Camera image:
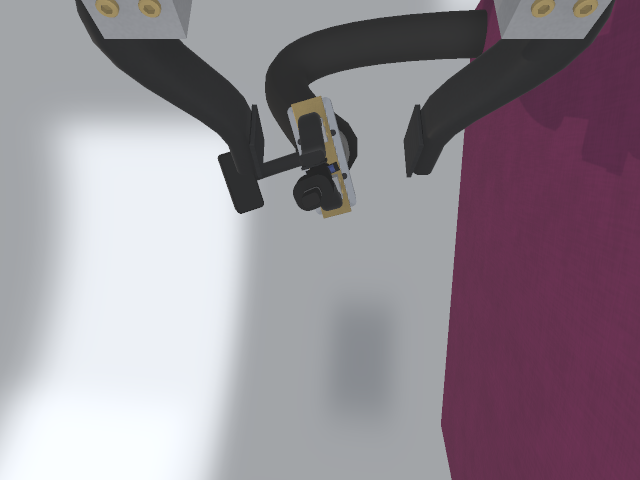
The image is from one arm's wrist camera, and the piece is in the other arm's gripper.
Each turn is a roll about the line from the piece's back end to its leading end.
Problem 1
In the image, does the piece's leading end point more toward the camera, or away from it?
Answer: Toward

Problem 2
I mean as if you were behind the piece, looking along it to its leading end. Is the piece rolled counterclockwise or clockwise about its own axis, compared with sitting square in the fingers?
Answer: Clockwise

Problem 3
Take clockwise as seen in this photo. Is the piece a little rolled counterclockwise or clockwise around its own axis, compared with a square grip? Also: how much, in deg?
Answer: 8.3° counterclockwise
